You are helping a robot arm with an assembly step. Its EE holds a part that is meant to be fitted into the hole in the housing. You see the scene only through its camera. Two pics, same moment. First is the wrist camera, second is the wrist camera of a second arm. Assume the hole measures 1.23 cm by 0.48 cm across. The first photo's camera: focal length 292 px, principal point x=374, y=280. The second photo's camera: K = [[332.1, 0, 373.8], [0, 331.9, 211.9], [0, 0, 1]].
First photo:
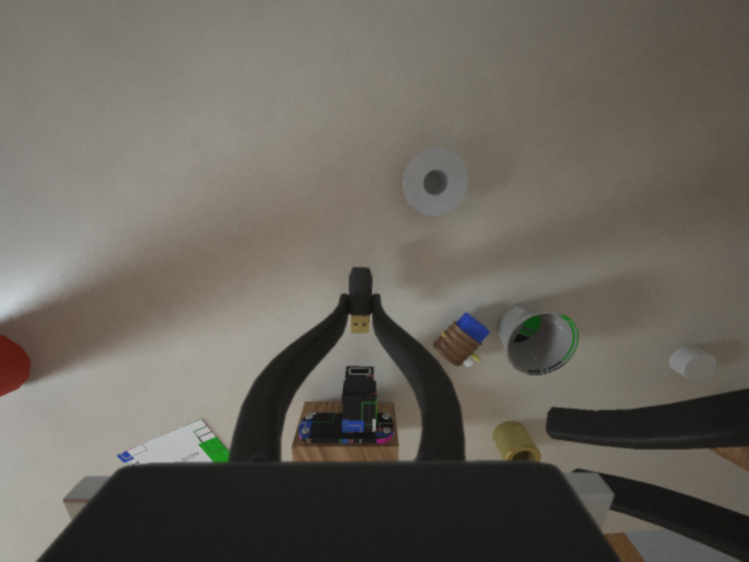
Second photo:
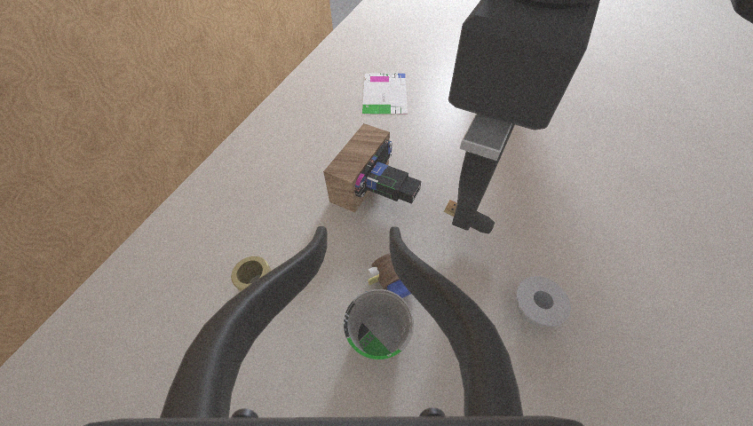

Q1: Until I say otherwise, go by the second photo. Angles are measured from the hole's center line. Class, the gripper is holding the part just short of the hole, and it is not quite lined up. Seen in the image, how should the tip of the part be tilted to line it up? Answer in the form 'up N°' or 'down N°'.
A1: down 6°
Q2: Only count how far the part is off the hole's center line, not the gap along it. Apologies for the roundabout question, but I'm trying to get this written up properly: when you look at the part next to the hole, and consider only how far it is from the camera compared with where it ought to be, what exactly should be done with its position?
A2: Move it closer to the camera
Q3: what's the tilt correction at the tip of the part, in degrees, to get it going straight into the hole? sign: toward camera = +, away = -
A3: -7°
